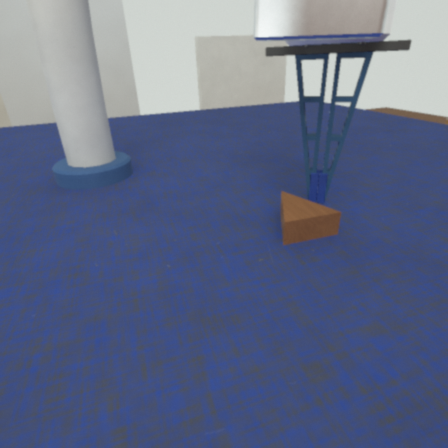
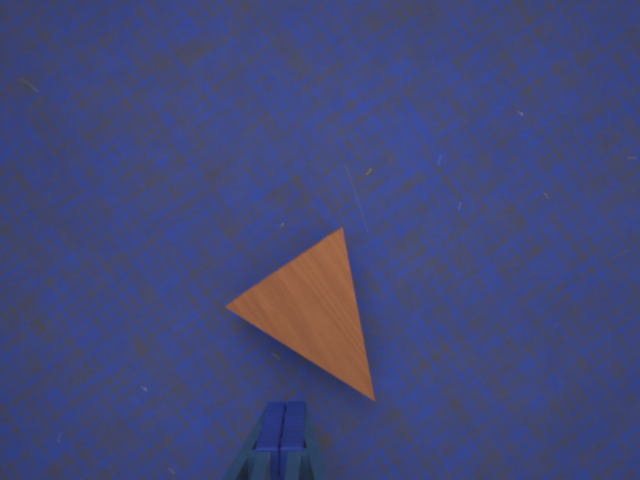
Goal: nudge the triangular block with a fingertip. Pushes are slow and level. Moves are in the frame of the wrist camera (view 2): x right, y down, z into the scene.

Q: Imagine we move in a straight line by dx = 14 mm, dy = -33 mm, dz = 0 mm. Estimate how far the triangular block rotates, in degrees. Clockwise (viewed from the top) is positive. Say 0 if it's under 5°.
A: -32
